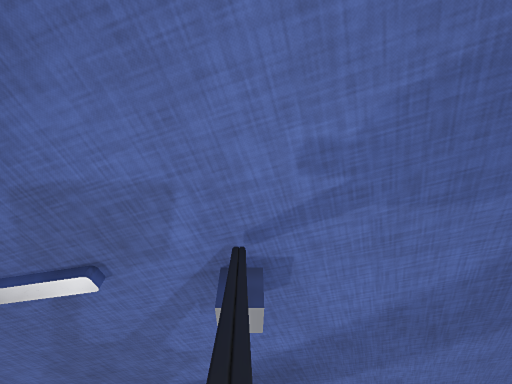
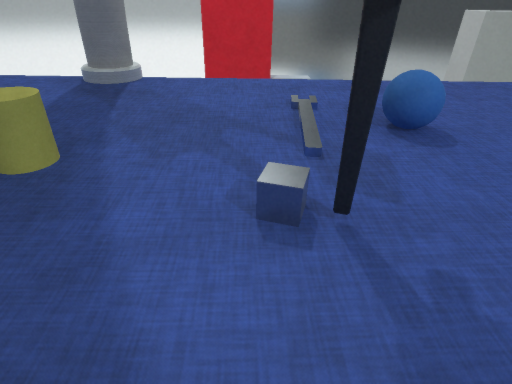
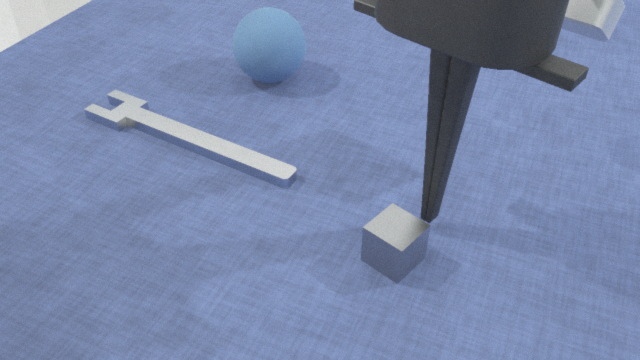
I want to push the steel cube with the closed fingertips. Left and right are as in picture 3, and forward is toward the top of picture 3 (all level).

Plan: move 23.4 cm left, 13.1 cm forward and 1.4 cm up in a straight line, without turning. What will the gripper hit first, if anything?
Nothing
